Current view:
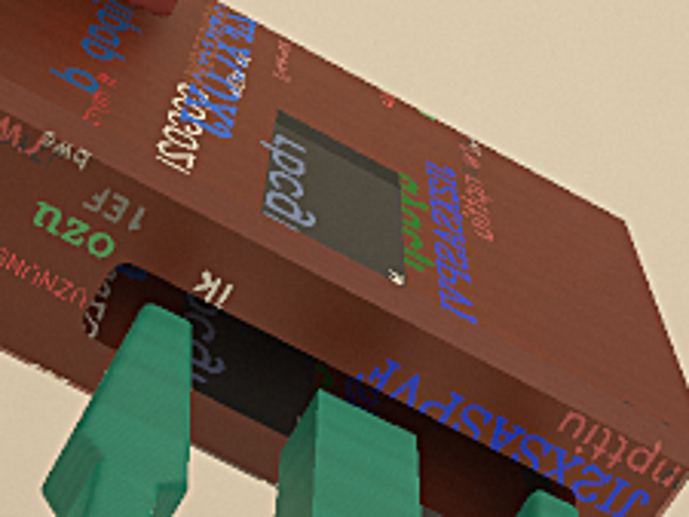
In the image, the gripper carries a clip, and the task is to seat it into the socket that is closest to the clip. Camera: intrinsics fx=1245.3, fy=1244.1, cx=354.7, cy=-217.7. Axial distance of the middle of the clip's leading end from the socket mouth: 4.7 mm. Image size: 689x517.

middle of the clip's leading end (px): (348, 438)
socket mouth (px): (332, 413)
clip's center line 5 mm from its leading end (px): (347, 495)
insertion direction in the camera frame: [0.01, -0.20, 0.98]
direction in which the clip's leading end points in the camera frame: [0.01, -0.20, 0.98]
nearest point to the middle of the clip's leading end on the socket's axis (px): (331, 462)
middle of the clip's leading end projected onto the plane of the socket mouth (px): (349, 391)
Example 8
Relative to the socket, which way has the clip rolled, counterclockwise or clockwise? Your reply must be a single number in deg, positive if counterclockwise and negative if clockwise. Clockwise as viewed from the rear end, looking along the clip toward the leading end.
2
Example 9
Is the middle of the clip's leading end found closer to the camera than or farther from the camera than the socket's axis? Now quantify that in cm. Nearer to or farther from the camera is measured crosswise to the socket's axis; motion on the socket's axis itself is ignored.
closer, 0.18 cm
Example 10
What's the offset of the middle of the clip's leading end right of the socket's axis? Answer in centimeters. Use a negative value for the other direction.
0.11
